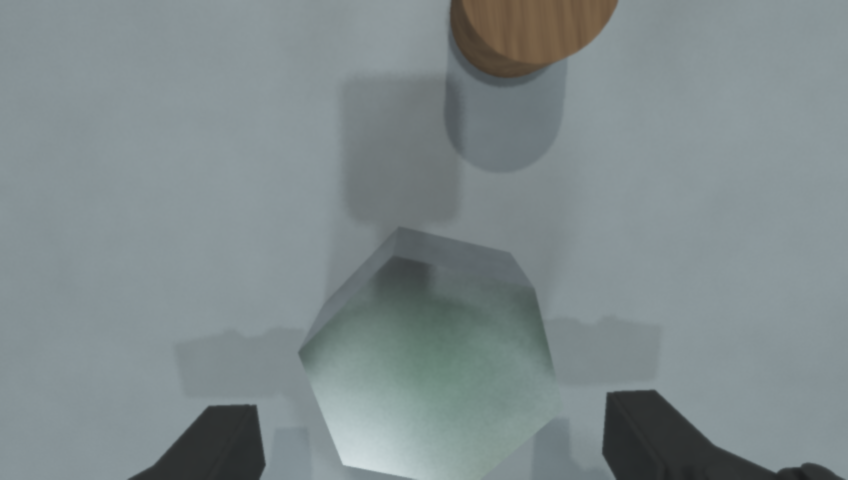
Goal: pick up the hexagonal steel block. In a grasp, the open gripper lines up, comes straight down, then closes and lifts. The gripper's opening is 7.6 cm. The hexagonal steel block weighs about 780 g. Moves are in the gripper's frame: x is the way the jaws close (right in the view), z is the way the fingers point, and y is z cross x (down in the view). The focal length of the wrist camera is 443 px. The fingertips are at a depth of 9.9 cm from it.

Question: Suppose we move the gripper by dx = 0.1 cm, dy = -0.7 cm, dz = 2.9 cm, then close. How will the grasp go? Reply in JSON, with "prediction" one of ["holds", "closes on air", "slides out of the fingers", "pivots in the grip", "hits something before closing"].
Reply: {"prediction": "holds"}

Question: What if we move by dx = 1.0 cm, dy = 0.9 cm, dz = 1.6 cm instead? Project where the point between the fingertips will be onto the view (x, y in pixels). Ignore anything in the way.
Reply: (470, 415)

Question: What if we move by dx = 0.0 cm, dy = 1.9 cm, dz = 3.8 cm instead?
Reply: (431, 400)

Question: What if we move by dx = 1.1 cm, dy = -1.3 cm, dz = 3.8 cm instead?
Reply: (466, 304)

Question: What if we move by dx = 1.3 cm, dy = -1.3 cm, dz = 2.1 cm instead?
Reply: (478, 331)

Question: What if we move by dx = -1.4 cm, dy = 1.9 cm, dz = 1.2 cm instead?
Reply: (379, 463)
